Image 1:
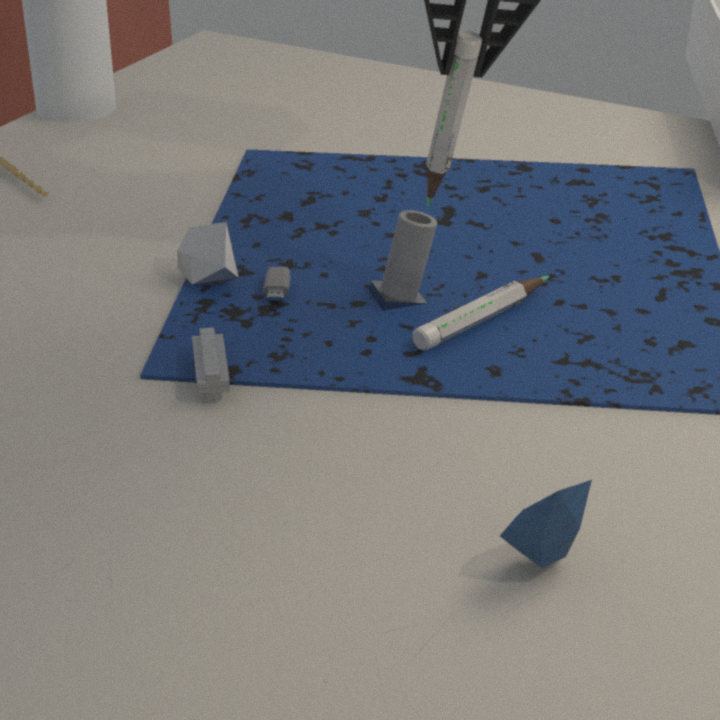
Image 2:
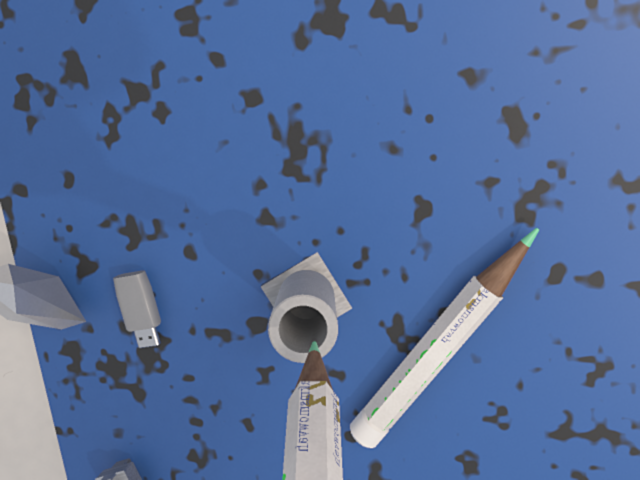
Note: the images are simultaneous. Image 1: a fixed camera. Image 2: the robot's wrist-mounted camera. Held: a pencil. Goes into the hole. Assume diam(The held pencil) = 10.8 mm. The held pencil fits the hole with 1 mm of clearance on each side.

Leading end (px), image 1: [428, 205]
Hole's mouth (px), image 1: [418, 218]
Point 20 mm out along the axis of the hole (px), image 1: [429, 178]
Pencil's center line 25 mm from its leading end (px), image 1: [439, 161]
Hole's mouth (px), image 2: [303, 329]
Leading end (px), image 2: [314, 343]
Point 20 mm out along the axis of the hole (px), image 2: [300, 352]
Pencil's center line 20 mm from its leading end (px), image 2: [313, 393]
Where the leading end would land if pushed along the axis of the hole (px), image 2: [314, 335]
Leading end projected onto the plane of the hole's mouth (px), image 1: [424, 220]
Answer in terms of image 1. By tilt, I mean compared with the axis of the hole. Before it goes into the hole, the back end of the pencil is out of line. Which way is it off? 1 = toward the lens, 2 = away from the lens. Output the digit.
1
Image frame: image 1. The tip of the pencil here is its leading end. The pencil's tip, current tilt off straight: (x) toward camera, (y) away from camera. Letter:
y
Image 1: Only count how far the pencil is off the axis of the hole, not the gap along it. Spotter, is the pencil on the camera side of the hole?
Yes
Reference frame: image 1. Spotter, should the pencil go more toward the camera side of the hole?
No
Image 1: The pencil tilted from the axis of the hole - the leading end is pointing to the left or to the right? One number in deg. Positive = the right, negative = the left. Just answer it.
1
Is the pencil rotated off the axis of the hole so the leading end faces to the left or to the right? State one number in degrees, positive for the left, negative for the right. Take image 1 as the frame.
-1
